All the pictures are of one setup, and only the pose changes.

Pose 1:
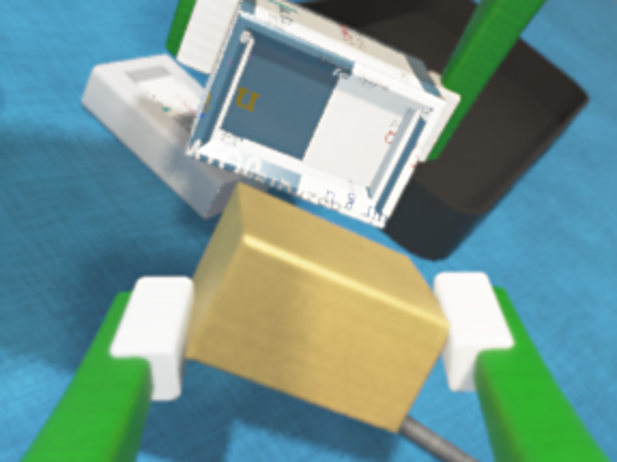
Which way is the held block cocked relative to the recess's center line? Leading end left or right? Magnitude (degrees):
left, 5°
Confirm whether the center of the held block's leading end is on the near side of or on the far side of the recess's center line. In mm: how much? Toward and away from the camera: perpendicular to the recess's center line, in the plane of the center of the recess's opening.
far side, 8.6 mm
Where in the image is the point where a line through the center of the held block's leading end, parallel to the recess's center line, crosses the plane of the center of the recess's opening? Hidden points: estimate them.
(296, 180)

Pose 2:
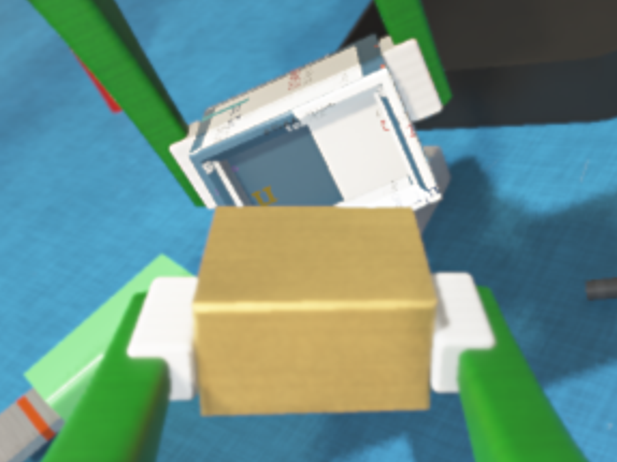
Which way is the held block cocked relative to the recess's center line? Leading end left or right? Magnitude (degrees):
0°
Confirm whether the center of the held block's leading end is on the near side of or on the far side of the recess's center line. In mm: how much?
near side, 1.4 mm
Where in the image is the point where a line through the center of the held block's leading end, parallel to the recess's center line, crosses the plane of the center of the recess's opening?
(314, 170)

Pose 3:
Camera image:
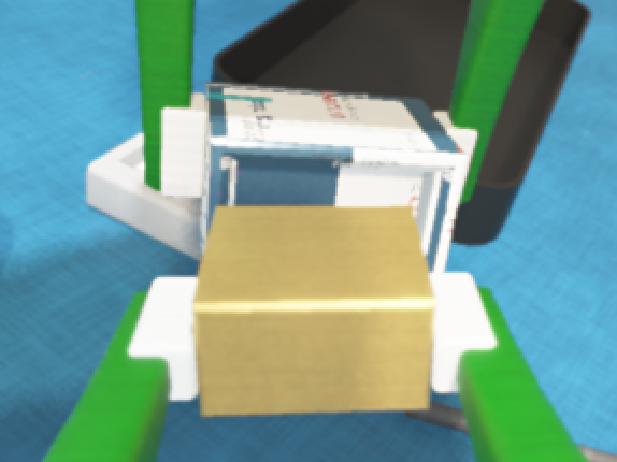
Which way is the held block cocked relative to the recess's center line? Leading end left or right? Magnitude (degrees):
right, 7°
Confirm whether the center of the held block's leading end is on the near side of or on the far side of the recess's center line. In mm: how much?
near side, 1.4 mm
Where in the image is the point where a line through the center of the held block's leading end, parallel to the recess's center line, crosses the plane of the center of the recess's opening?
(308, 229)

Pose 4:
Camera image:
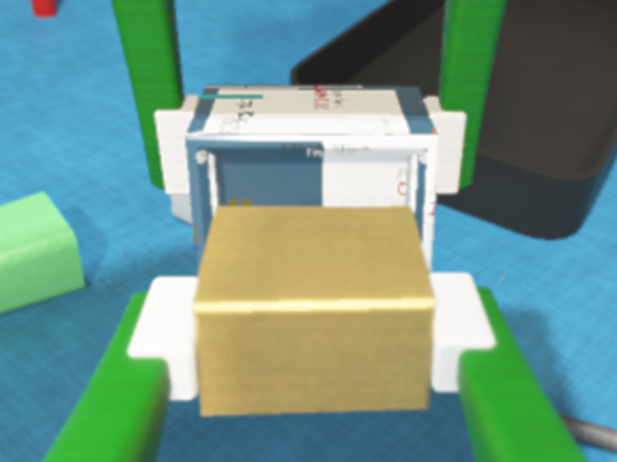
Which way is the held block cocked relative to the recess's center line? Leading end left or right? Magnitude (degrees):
0°
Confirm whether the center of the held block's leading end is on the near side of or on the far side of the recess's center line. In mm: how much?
0.0 mm
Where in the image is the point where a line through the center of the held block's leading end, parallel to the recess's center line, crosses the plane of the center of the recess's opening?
(314, 217)

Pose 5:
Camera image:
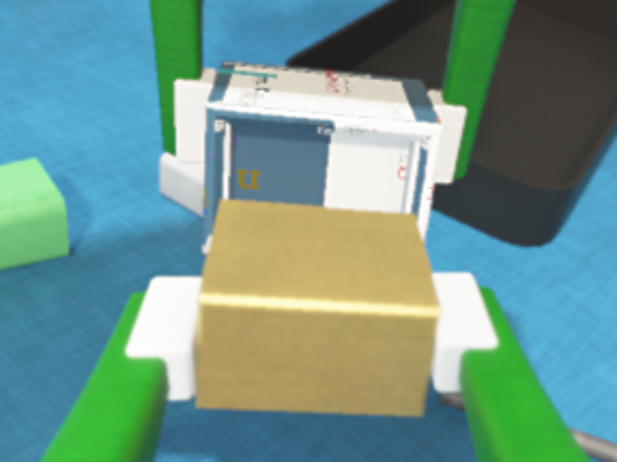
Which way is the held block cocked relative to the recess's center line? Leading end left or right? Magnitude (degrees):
0°
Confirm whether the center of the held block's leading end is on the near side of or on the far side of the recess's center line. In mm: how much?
far side, 0.4 mm
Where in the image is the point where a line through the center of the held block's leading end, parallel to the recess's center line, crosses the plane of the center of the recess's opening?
(314, 194)

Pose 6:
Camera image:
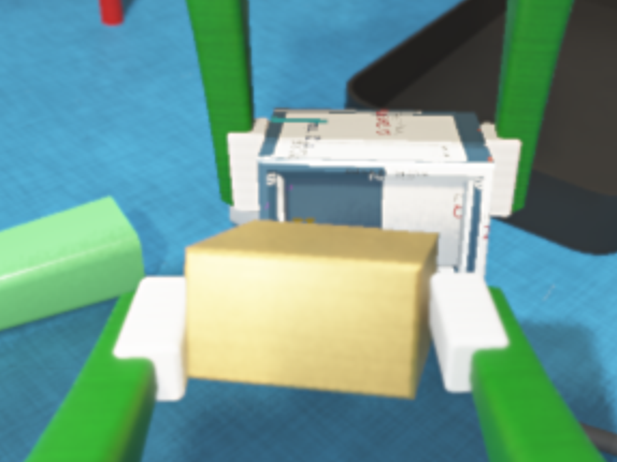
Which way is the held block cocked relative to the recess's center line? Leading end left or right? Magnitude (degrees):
right, 10°
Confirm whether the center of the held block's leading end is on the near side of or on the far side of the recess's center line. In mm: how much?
near side, 1.9 mm
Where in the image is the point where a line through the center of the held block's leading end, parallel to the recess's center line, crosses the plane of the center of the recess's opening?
(346, 226)

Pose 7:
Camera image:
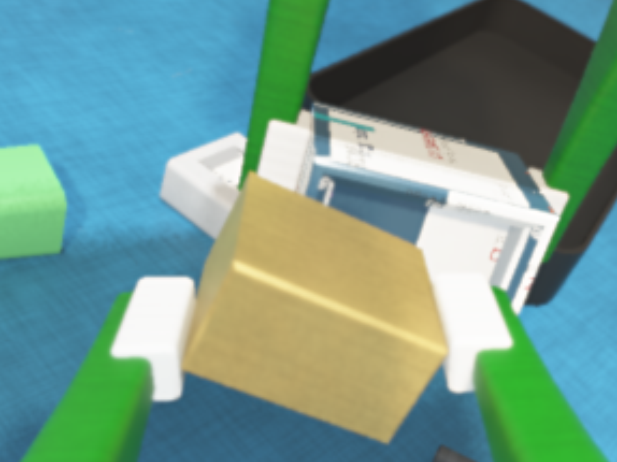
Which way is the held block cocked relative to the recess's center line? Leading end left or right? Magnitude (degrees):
0°
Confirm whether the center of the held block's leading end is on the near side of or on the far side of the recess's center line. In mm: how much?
near side, 6.5 mm
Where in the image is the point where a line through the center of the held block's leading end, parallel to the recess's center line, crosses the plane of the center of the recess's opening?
(315, 239)
